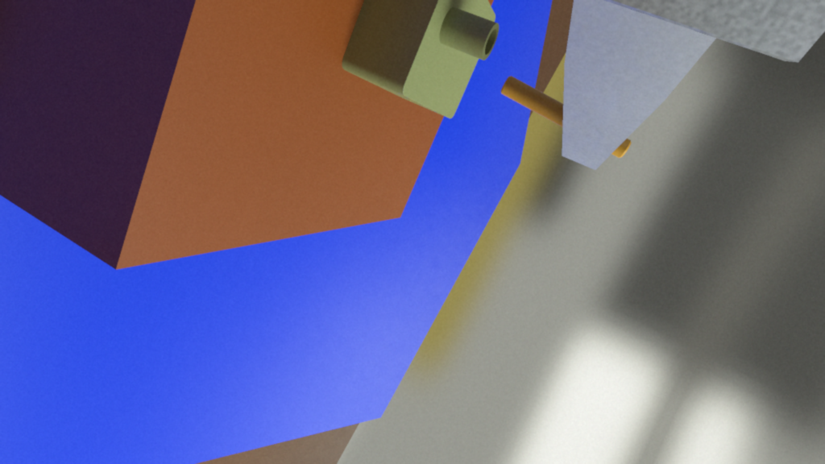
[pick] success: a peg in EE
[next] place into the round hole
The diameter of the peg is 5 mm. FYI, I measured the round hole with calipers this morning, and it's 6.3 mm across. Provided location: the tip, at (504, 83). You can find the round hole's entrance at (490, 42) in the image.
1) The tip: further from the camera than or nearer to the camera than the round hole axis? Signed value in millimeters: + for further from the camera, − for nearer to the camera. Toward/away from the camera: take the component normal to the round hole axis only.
3
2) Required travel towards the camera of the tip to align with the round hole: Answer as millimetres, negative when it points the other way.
3
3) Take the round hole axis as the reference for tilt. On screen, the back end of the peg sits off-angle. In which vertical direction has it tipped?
Down
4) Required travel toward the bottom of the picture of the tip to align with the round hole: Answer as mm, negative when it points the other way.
-8
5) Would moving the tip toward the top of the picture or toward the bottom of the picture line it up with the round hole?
up
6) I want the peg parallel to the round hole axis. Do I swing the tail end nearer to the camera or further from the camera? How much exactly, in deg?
6° nearer
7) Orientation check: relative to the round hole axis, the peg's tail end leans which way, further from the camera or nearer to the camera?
further
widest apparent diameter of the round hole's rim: 27 px
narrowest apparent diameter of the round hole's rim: 7 px
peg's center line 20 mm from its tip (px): (574, 121)
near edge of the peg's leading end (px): (503, 83)
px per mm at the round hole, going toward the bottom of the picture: 4.4
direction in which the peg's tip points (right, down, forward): [-0.85, -0.51, 0.12]
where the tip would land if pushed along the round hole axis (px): (481, 74)
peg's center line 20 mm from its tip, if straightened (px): (578, 113)
